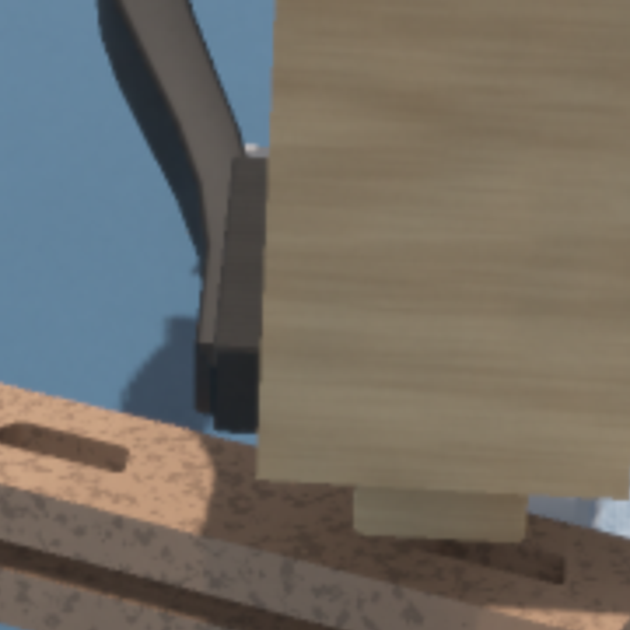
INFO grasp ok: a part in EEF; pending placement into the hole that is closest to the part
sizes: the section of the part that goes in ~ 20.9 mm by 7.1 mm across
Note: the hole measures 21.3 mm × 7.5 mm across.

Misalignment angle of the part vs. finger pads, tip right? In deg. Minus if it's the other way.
0.0

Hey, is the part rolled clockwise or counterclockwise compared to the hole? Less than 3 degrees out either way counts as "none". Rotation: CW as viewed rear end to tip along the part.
Counterclockwise

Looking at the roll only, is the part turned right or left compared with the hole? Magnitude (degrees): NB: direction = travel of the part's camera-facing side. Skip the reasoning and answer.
23.0 degrees right

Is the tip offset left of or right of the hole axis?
Left

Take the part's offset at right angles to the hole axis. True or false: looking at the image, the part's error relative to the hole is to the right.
False
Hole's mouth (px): (493, 553)
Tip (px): (439, 526)
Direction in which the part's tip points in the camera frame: [-0.04, 0.94, 0.35]
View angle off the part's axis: 63.4 degrees
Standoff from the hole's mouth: 3.5 mm
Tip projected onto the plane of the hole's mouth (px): (437, 552)
